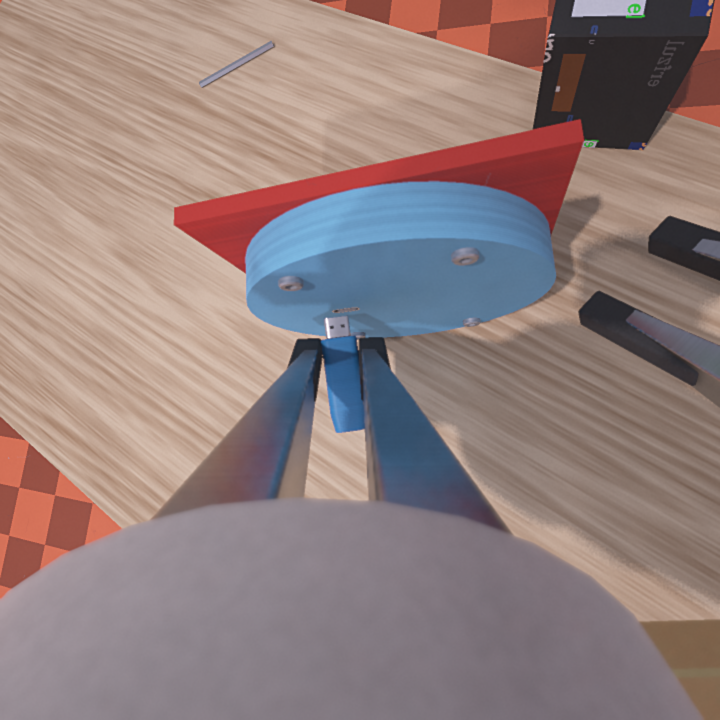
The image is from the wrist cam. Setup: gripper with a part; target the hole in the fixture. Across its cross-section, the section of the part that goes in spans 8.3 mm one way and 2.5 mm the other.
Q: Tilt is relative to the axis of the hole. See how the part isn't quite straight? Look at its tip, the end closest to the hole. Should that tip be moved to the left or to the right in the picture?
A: Right

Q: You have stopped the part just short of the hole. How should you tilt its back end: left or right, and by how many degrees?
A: Left, 4°

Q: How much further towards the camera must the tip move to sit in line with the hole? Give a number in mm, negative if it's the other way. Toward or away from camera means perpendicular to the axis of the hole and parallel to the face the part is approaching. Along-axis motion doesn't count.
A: -5

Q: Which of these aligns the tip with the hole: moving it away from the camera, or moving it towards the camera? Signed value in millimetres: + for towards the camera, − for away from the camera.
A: -5

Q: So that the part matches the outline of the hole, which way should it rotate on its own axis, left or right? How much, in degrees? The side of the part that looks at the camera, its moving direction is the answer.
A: 16 deg left

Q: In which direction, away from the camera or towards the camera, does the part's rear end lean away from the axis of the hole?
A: Away

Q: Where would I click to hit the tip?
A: [336, 316]

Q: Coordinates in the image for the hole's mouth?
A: [345, 310]

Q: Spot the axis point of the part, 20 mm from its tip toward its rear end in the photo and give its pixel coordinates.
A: [343, 376]

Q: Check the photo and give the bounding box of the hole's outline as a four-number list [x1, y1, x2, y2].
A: [333, 307, 358, 312]

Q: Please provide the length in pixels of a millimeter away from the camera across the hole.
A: 0.8

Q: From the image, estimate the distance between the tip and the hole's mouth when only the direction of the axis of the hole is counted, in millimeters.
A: 4

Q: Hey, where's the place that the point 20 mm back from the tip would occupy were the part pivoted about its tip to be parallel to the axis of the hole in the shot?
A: [339, 375]

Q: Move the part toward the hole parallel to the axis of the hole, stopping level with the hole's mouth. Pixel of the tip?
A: [335, 305]

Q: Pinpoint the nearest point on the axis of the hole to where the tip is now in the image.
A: [346, 320]
